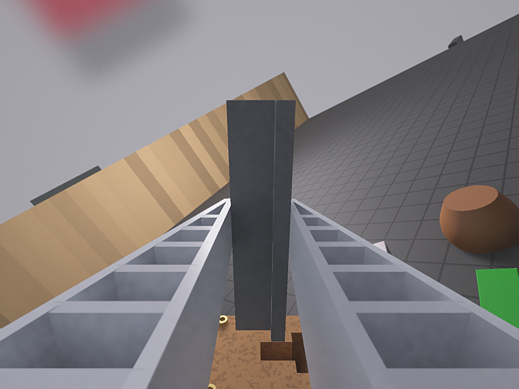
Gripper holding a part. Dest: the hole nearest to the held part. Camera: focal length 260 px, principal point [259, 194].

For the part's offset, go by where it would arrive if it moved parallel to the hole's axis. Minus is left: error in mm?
-13.0 mm
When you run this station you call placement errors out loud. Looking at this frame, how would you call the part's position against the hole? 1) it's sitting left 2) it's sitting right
1
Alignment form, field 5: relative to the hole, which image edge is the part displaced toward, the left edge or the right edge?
Left edge
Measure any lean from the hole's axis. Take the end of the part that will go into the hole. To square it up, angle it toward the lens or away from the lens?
Toward the lens
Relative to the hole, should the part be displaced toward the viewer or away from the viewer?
Toward the viewer
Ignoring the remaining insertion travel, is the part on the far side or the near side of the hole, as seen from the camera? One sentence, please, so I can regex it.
It is on the far side.
